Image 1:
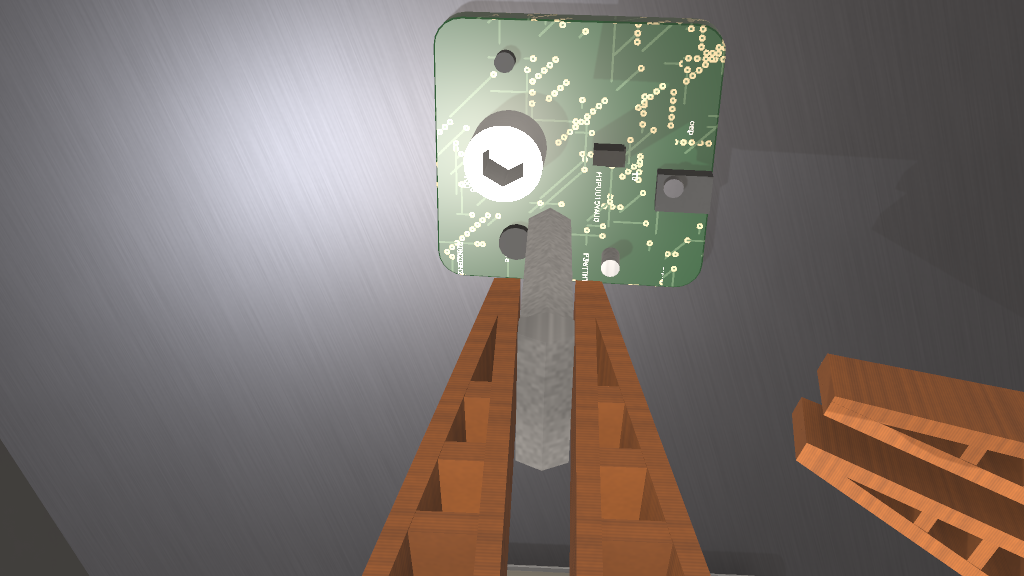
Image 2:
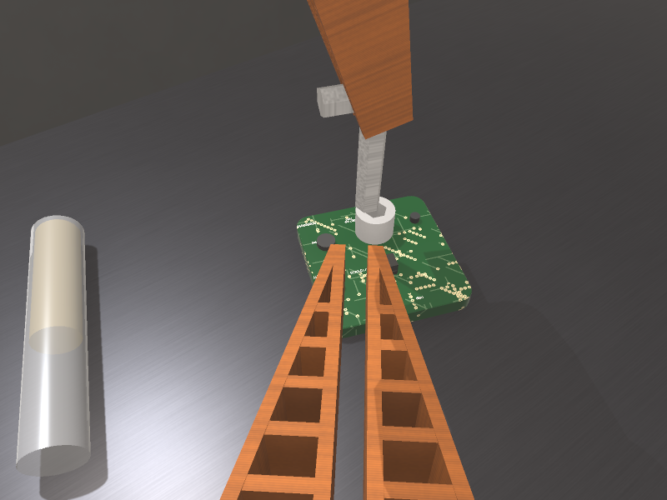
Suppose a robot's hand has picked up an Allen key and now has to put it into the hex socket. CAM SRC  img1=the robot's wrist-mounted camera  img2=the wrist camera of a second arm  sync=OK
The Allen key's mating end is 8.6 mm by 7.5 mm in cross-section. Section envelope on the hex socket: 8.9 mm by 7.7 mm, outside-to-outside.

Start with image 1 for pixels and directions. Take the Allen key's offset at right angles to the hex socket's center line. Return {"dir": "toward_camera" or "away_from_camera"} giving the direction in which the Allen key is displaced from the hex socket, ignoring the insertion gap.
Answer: {"dir": "away_from_camera"}
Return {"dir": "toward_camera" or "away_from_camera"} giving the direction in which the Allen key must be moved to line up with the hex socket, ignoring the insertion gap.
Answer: {"dir": "toward_camera"}
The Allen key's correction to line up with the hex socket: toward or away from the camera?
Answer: Toward
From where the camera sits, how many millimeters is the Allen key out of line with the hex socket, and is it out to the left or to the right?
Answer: 11.4 mm, to the right
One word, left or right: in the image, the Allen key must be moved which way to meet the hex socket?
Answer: left
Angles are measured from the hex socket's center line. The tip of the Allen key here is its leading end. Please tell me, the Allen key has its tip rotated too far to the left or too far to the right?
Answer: Too far to the left.
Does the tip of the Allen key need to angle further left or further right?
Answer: Further right
